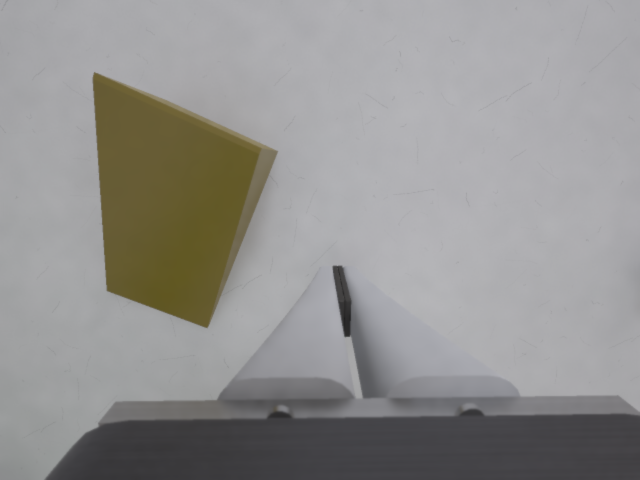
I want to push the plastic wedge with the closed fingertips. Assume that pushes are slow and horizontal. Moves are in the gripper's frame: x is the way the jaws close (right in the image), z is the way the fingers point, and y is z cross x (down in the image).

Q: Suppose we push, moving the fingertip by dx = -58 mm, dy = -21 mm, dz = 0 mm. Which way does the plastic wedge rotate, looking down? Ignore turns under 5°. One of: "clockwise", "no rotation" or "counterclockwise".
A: clockwise
